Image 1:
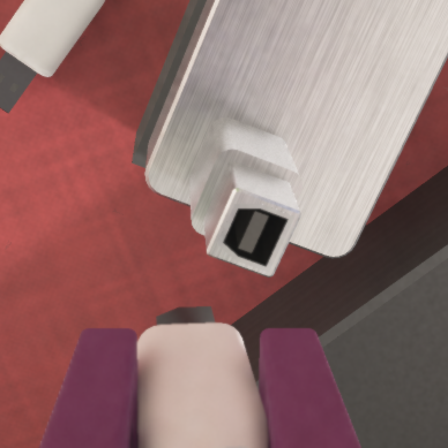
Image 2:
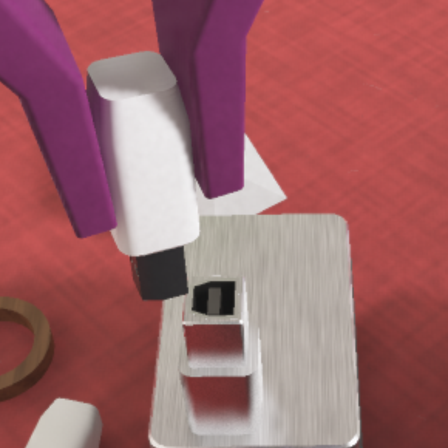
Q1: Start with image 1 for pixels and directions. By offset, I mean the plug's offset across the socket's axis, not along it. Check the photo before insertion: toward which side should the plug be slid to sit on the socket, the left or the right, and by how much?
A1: The right, 11 mm
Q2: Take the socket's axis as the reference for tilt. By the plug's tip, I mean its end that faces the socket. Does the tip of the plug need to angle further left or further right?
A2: Further right
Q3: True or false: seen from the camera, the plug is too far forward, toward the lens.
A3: False
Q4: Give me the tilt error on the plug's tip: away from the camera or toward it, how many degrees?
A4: Away from the camera, 6°
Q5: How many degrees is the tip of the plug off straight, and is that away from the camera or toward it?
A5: 6°, away from the camera
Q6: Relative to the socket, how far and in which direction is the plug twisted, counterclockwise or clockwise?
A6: It's twisted 22° counterclockwise.
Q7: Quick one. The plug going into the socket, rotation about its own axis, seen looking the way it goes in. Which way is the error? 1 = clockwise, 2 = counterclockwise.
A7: 2
